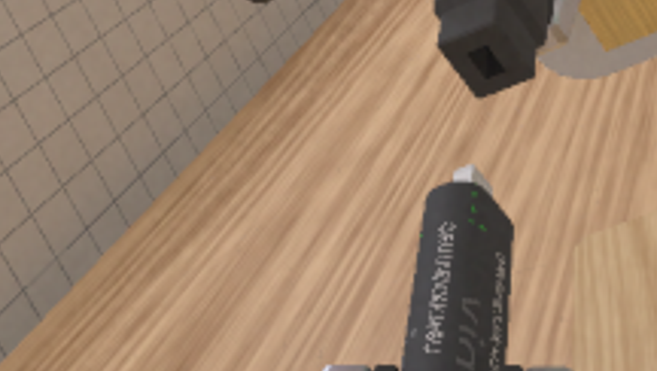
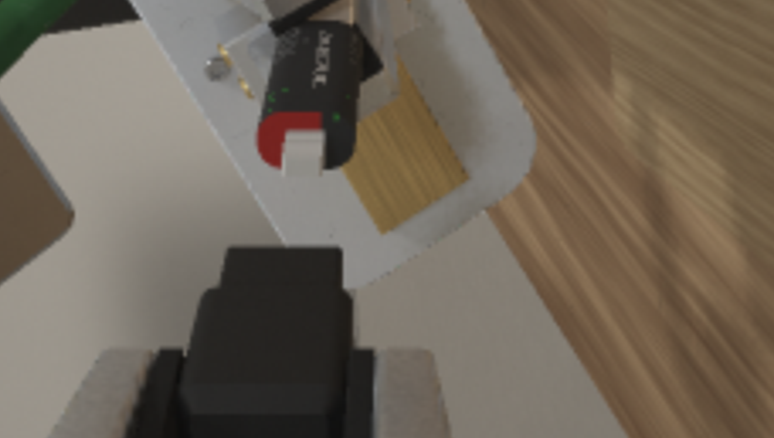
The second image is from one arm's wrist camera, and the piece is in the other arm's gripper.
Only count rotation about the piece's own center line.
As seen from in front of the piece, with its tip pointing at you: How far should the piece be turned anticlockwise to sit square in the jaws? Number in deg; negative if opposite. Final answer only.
28
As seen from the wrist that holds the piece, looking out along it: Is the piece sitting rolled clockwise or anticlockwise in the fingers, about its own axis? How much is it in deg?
anticlockwise, 28°
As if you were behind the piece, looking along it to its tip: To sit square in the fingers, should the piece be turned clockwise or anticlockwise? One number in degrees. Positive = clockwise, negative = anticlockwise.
28
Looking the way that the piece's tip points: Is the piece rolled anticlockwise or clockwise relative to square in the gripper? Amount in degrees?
anticlockwise, 28°
